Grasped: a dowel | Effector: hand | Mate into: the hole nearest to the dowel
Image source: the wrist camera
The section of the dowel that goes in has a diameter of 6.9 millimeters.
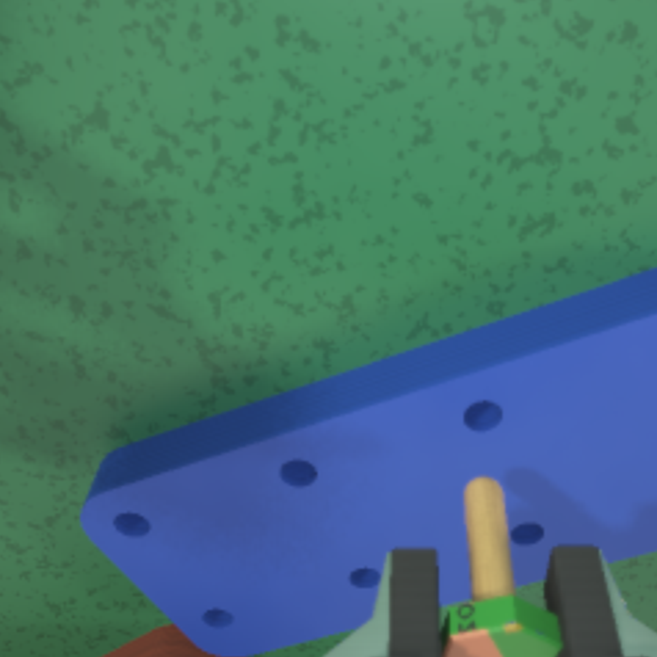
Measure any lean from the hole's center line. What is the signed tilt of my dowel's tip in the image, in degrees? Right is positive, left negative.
4°
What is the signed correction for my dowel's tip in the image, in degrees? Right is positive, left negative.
-4°
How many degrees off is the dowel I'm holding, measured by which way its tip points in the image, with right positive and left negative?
4°
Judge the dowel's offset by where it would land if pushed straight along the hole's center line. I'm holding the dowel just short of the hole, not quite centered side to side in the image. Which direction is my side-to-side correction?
Rightward.
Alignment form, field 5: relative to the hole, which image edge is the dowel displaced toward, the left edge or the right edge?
Left edge
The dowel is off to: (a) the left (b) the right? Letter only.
a
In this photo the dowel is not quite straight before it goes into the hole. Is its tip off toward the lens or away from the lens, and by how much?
Toward the lens, 4°
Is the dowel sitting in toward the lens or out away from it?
out
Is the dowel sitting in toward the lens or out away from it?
out
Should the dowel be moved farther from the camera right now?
No
